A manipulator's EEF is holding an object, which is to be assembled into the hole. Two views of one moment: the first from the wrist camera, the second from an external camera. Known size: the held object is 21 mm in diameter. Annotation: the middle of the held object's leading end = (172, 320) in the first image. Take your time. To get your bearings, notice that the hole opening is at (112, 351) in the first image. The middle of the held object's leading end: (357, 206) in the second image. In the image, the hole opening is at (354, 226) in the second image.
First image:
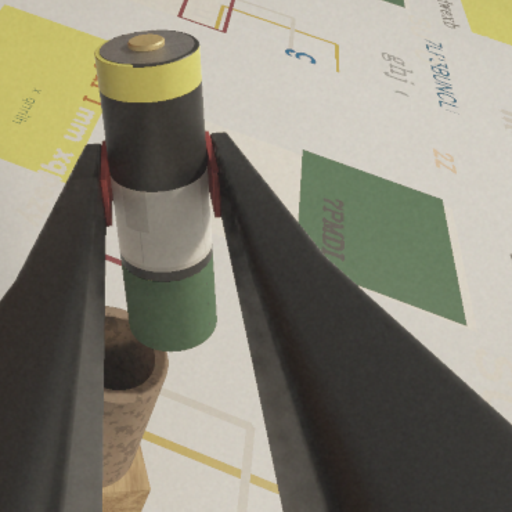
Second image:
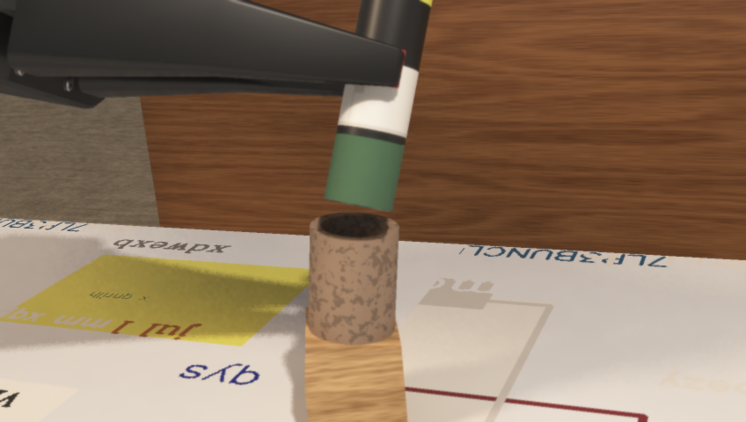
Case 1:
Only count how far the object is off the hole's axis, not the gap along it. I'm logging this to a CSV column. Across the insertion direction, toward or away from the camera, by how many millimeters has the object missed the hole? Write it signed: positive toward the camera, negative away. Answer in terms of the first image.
-6.2
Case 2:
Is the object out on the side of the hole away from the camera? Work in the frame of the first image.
Yes
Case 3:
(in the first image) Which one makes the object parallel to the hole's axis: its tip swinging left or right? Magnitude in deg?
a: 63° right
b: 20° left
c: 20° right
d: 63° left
b
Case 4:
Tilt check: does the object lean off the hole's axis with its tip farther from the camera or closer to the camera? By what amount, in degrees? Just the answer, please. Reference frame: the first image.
1° closer
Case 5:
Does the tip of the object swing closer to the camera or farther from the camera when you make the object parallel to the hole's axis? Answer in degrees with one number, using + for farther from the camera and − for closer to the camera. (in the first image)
1
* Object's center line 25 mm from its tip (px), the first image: (164, 233)
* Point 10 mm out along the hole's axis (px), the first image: (121, 323)
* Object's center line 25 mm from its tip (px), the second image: (373, 124)
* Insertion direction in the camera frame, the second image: [-0.03, 0.95, 0.31]
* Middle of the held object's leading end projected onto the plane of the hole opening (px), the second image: (356, 239)
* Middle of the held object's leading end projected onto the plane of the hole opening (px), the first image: (161, 350)
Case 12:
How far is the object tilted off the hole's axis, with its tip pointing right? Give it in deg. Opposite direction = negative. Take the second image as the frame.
-9
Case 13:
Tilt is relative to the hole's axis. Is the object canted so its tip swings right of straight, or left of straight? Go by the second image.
Left
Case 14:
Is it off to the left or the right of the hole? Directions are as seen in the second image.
right
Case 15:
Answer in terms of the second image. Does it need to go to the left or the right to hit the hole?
left
